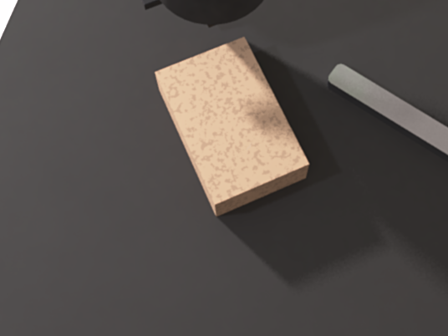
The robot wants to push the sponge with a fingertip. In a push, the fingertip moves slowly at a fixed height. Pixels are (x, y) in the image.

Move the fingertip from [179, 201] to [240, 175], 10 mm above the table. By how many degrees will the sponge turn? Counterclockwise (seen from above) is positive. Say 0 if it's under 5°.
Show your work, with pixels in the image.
In the image, it goes mostly right.
The center of mass is at [230, 125].
The push's line passes below the center of mass.
Pushing right, below the center of mass, turns it counterclockwise.
Answer: 26
